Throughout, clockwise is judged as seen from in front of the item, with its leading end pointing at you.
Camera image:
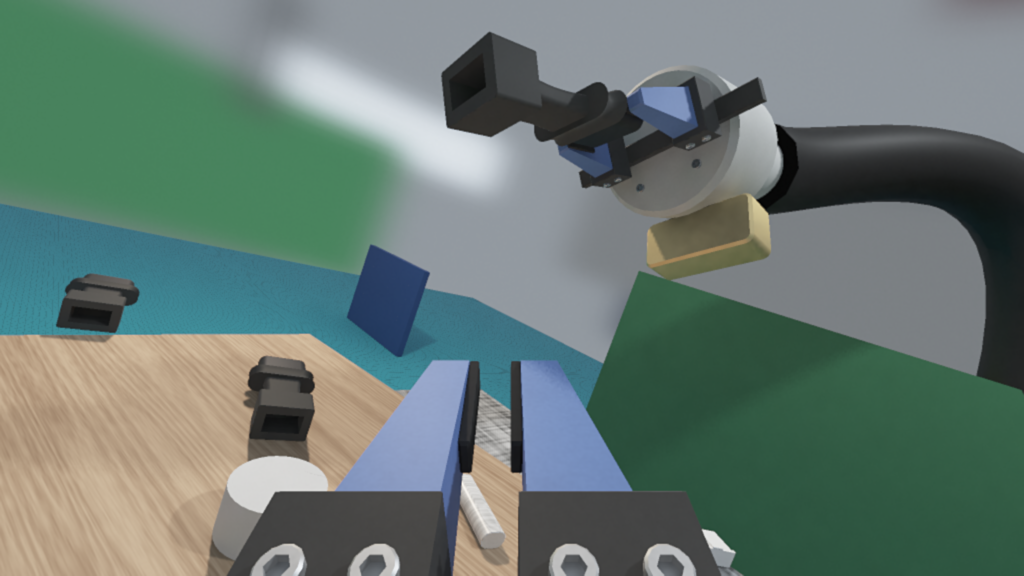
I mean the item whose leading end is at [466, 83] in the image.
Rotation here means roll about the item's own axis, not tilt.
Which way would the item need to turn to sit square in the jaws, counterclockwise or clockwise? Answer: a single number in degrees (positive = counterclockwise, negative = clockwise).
+7
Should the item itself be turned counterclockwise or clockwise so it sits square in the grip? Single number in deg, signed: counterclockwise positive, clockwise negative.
+7
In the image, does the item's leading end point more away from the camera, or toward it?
Toward
